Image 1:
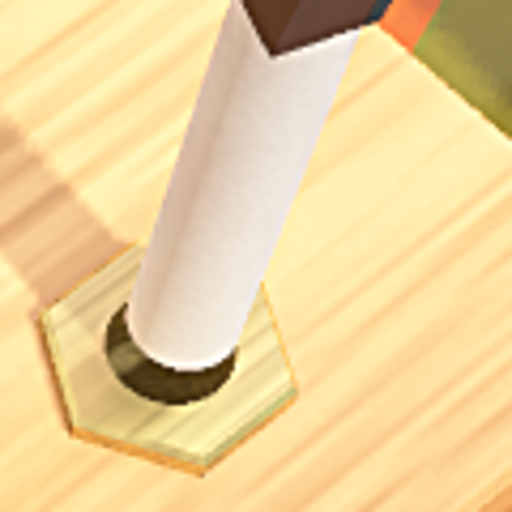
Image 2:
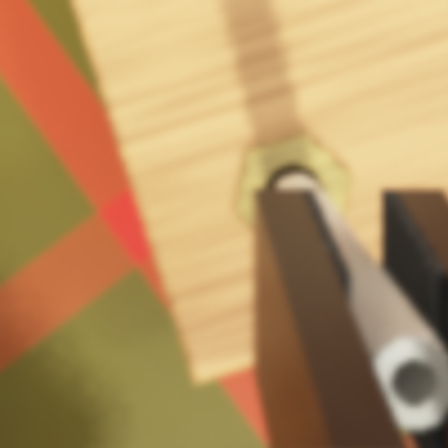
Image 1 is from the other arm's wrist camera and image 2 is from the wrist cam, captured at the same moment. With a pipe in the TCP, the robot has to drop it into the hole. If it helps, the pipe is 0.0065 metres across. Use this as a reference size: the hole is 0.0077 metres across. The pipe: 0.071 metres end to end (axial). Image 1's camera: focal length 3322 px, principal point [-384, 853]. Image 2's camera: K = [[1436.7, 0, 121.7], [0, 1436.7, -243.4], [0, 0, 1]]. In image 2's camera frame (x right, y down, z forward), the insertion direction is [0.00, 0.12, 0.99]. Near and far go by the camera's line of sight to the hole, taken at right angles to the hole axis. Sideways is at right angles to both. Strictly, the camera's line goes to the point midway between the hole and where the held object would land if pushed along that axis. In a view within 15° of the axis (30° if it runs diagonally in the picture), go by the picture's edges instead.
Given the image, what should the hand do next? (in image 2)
It's lined up and straight, so guide it straight in.
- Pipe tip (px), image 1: [183, 320]
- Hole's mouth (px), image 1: [170, 347]
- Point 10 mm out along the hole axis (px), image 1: [206, 247]
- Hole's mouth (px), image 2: [294, 195]
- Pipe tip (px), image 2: [297, 202]
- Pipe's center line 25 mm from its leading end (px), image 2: [326, 247]
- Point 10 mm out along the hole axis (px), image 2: [304, 211]
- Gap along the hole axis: 3.2 mm
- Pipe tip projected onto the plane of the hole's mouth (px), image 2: [294, 197]
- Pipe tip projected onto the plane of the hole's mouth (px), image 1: [172, 351]
